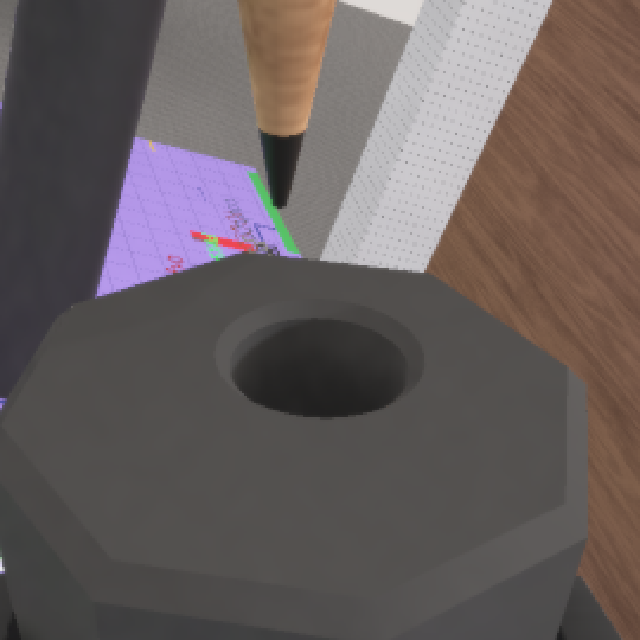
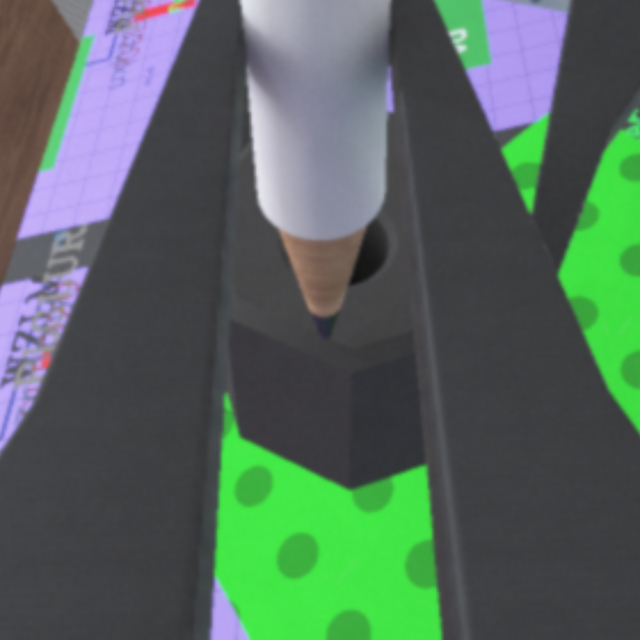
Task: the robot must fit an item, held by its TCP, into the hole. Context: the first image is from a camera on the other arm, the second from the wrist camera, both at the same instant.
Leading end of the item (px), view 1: (279,204)
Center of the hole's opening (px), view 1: (319,354)
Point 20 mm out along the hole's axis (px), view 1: (334,109)
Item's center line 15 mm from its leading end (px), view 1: (285,28)
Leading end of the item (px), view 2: (325,334)
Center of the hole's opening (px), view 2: (337,239)
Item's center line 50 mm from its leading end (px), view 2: (317,49)
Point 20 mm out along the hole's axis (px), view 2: (338,145)
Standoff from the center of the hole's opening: 4 mm
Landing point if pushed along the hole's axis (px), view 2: (325,351)
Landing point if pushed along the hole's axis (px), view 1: (278,244)

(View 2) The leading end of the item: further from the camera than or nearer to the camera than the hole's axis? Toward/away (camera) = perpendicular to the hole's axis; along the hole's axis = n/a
Nearer

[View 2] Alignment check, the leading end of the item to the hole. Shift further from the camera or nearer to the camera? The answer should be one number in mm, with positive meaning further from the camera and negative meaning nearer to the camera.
19
